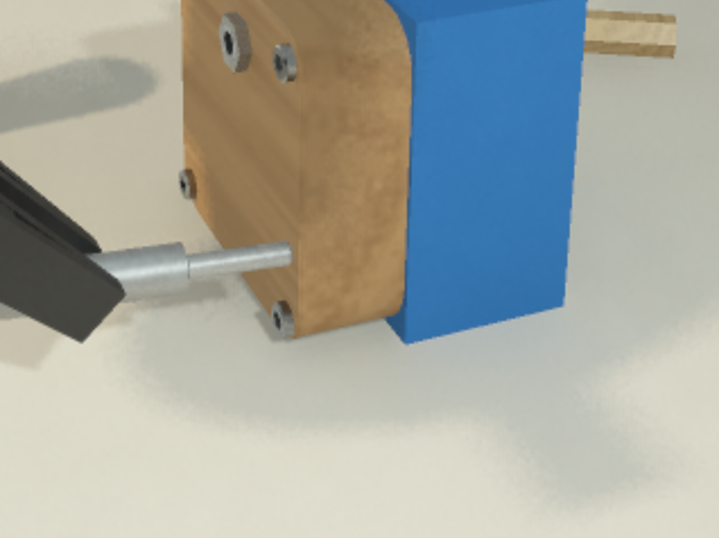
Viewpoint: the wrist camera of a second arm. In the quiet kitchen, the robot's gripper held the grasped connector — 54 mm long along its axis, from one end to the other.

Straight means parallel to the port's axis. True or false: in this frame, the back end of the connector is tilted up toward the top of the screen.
True
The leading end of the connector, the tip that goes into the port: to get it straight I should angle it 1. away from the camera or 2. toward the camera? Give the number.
1
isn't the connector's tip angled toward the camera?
yes
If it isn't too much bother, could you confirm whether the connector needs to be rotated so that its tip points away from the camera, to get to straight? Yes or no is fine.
Yes
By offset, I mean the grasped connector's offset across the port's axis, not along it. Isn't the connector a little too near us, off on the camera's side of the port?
Yes
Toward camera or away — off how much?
19.6 mm toward the camera.
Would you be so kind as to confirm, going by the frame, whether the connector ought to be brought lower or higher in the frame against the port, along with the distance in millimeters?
Higher, 36.9 mm
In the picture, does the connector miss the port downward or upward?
It misses downward in the picture.
